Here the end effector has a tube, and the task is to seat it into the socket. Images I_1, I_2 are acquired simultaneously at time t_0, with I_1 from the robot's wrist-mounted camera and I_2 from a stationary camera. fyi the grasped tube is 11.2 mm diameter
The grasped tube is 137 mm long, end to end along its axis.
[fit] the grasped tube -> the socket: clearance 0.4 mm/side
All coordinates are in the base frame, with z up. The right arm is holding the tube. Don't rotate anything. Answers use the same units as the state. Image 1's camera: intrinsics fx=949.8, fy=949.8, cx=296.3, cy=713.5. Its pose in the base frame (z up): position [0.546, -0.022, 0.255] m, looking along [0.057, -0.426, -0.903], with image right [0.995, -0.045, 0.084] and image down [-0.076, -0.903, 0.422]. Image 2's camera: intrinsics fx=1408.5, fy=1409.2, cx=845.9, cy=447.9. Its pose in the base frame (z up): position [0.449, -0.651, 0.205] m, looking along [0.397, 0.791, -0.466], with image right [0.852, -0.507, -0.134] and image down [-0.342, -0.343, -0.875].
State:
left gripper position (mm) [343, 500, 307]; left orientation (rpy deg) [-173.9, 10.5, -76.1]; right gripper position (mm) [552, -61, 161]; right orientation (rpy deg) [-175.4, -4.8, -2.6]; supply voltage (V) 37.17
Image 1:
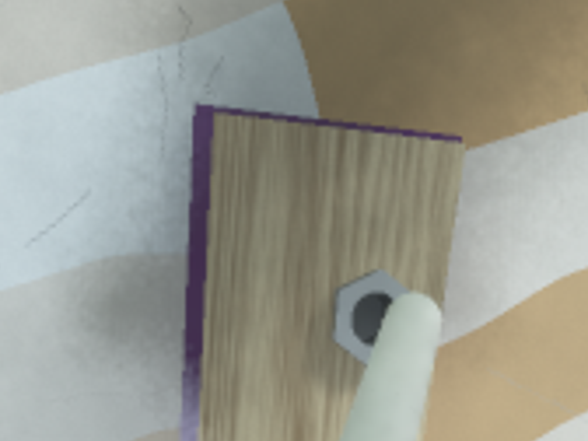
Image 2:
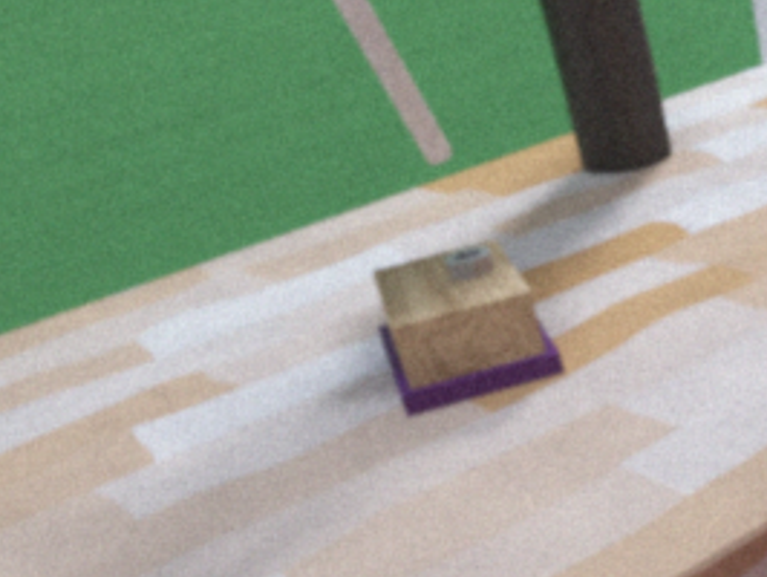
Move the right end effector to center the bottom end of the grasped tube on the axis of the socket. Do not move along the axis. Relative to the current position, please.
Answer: [0, -1, 0]
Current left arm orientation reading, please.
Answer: [-173.9, 10.5, -76.1]
